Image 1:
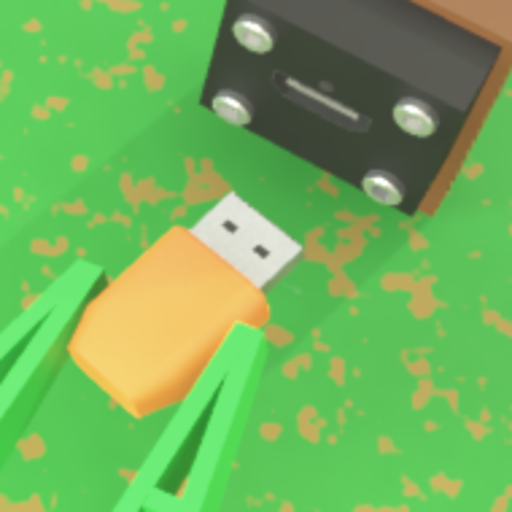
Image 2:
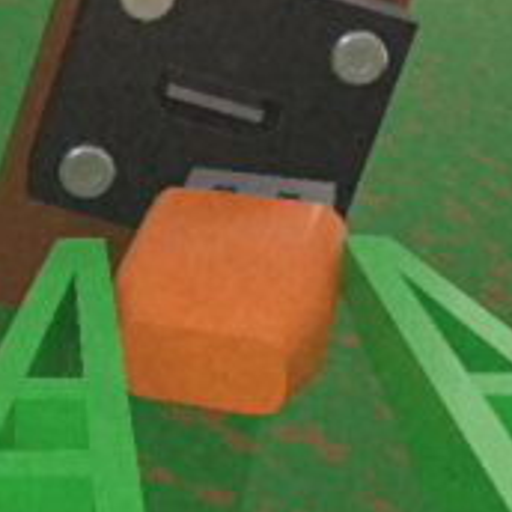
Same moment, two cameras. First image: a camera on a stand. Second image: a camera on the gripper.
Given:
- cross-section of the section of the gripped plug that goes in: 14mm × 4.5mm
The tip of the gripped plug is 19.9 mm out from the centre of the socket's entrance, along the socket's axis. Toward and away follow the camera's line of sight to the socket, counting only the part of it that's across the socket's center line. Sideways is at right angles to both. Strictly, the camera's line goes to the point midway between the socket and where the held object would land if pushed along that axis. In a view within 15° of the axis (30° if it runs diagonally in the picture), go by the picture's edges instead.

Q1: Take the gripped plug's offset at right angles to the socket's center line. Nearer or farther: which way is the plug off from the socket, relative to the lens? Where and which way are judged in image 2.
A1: Farther
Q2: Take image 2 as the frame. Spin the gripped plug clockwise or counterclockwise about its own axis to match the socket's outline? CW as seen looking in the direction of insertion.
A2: Clockwise
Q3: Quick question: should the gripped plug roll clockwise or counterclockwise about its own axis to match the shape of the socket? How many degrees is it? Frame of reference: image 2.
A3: Clockwise, 18°
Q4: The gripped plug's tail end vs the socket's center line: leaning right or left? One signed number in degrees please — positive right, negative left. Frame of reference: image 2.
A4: -18
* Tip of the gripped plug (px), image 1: [270, 226]
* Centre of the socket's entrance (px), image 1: [319, 103]
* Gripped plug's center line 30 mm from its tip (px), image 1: [114, 371]
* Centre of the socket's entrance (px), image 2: [216, 105]
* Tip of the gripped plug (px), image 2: [263, 195]
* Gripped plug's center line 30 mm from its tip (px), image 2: [203, 353]
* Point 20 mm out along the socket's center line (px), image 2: [241, 169]
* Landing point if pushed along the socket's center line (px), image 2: [235, 128]
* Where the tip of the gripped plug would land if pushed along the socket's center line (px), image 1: [335, 119]
